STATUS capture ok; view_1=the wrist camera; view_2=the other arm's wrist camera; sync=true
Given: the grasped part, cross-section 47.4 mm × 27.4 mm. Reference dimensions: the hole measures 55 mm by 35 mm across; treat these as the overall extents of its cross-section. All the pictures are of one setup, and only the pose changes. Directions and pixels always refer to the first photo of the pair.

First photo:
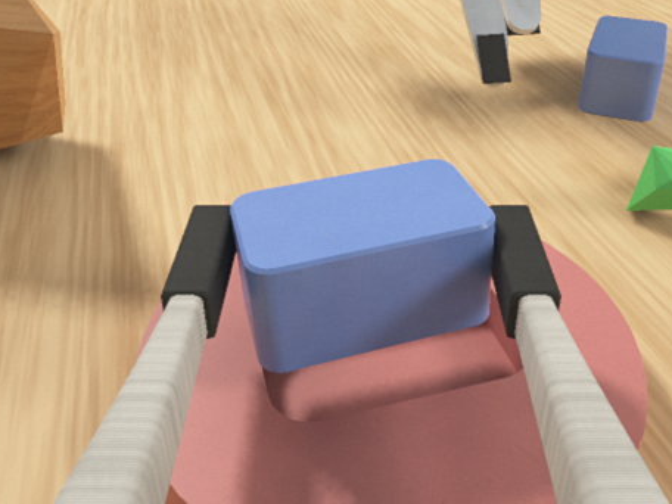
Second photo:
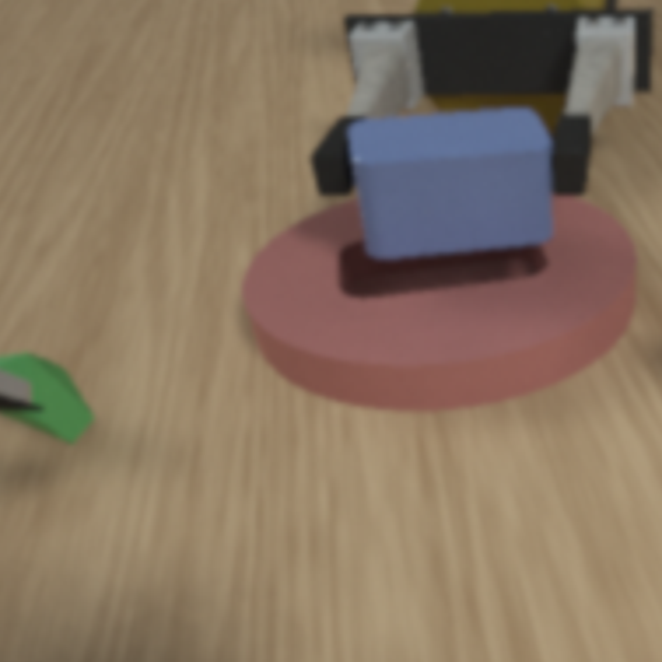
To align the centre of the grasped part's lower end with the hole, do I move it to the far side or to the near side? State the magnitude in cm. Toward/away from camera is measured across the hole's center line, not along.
0.01 cm to the near side
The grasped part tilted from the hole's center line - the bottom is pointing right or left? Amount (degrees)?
2° right
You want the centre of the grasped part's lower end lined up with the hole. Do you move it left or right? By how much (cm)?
0.54 cm right
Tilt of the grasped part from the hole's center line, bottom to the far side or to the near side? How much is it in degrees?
1° to the near side
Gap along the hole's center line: 0.82 cm

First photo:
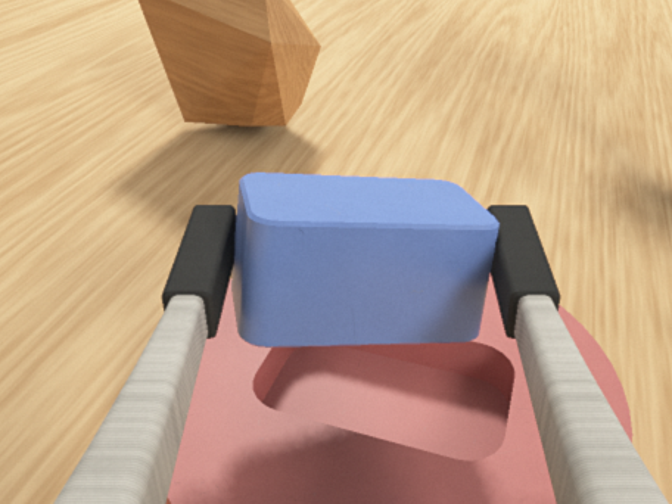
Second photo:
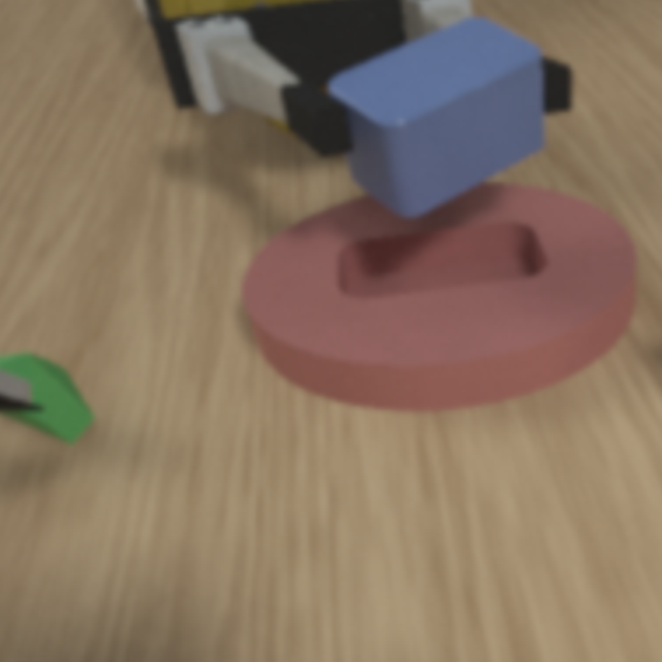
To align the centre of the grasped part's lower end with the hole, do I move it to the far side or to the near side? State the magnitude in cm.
0.59 cm to the far side
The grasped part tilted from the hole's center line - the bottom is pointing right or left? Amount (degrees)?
5° left
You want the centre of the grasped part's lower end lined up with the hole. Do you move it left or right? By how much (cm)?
0.77 cm right
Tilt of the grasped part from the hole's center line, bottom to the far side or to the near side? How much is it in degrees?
11° to the near side
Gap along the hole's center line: 2.22 cm
